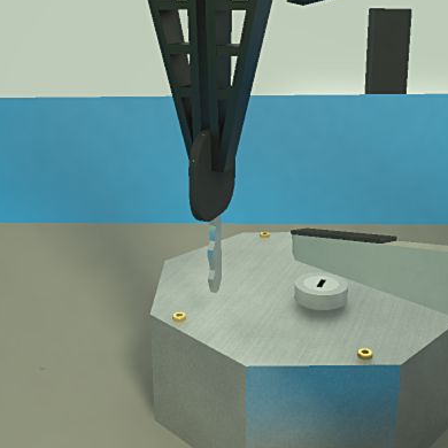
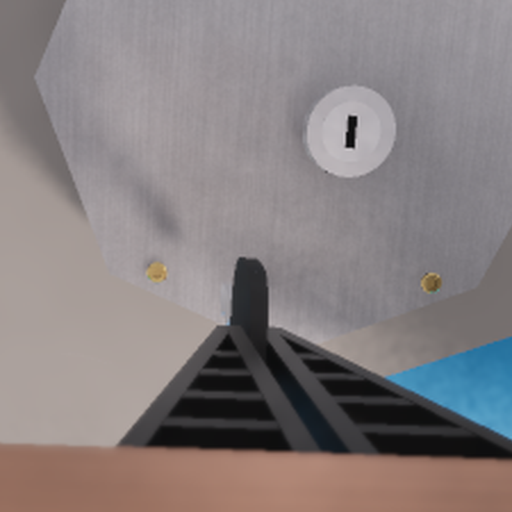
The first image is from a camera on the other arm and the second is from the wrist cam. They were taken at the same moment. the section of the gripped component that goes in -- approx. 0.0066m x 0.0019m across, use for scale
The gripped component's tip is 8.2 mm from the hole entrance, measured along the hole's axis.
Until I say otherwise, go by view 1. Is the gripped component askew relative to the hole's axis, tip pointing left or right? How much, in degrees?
0°

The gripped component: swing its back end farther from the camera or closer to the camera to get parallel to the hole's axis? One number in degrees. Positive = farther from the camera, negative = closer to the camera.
0

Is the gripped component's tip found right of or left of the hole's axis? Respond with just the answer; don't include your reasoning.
Left

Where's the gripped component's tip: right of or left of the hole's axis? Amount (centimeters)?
3.59 cm left

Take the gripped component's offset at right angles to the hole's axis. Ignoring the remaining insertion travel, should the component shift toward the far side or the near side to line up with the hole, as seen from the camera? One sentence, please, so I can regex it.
It should shift toward the far side.

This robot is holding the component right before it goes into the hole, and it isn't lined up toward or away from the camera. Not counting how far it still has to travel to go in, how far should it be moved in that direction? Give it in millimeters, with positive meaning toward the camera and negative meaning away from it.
-24.5 mm

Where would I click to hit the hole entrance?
(321, 283)

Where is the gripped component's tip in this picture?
(214, 291)

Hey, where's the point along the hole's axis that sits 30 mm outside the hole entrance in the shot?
(324, 203)

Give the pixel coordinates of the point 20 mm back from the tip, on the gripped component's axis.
(214, 232)

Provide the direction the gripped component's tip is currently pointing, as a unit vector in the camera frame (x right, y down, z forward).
[-0.01, 0.96, 0.27]

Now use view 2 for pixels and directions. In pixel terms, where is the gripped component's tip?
(224, 295)

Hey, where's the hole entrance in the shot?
(351, 132)

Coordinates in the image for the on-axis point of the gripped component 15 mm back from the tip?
(231, 310)

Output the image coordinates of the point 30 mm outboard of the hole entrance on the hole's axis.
(388, 135)

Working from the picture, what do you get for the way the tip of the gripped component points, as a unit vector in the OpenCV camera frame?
[-0.01, -0.25, 0.97]

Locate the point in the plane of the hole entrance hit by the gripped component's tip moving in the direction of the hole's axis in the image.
(221, 288)

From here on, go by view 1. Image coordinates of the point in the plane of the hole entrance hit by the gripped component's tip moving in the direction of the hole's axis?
(215, 314)

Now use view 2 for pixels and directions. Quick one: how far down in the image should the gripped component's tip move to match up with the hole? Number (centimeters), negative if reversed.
-3.39
